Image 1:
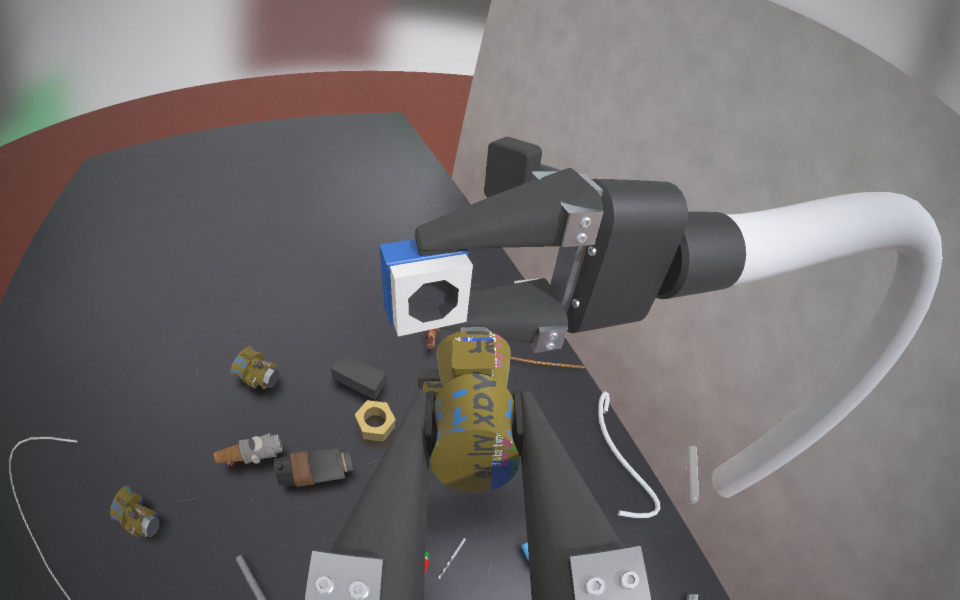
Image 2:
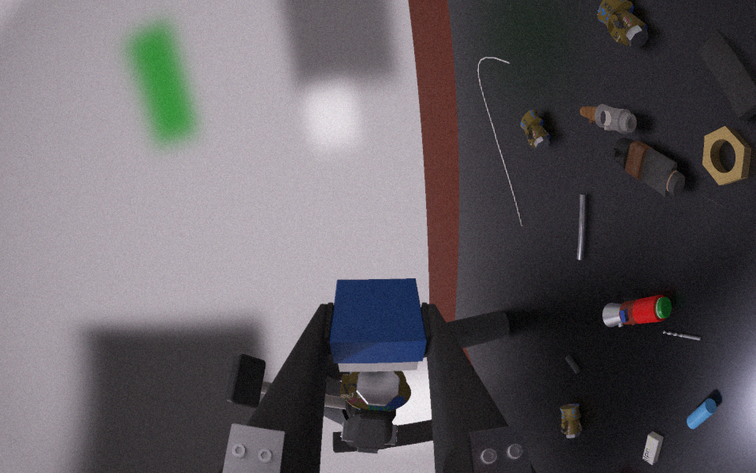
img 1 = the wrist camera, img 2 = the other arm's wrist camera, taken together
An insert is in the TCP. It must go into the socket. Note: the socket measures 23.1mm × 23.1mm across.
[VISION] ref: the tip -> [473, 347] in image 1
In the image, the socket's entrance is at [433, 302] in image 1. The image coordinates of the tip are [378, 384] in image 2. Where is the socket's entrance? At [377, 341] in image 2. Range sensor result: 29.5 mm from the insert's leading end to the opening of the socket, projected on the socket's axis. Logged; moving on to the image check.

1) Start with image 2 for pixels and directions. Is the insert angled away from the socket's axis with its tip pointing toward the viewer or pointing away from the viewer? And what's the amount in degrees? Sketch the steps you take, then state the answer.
Tip at [378, 384]
50 mm back along its center line: [375, 393]
If it were straight, that would be at [378, 419]
The difference has a component of 23.9 px away from the viewer
At about 1.28 px/mm, that's 23.9 / 1.28 = 18.7 mm
Its tail end leans asin(18.7 / 50) = 22° that way, so its tip points toward the viewer
Answer: 22 degrees toward

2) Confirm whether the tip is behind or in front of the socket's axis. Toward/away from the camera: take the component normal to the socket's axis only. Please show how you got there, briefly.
Image 2: tip at [378, 384], socket at [377, 341]
Image 1: tip at [473, 347], socket at [433, 302]
Let g be the gap along the axis, d the offset away from image 2's camera, and s the offset to the right in image 2
s ≈ 0.2 mm
In image 2 it looks 23.5 mm out along the axis: 0.61 g - 0.79 d = 23.5
In image 1 it looks 6.5 mm across the axis (right is positive): -0.95 d - 0.33 s = 6.5
Solving: g = 29.6 mm, d = -6.9 mm
Answer: In front

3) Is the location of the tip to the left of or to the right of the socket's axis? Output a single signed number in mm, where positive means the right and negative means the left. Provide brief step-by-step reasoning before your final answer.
Tip at [378, 384], socket at [377, 341]
Gap along the axis ≈ 29.5 mm
Pushed straight in, it lands at [378, 353]
Its miss has a component of 0.5 px to the right
Scale that way ≈ 2.15 px/mm
Offset = 0.5 / 2.15 = 0.2 mm
Answer: +0.2

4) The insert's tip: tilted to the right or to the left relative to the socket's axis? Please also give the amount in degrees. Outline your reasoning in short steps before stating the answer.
Tip at [378, 384]
50 mm back along its center line: [375, 393]
If it were straight, that would be at [378, 419]
The difference has a component of 3.3 px to the left
At about 1.5 px/mm, that's 3.3 / 1.5 = 2.2 mm
Its tail end leans asin(2.2 / 50) = 3° that way, so its tip points to the right
Answer: 3 degrees right
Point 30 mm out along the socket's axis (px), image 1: [457, 351]
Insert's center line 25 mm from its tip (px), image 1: [474, 398]
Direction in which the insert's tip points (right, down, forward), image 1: [-0.02, -0.63, 0.77]
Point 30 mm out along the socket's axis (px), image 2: [377, 374]
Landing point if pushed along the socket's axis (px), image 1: [448, 299]

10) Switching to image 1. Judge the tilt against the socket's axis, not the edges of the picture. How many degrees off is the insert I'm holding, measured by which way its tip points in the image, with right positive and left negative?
19°
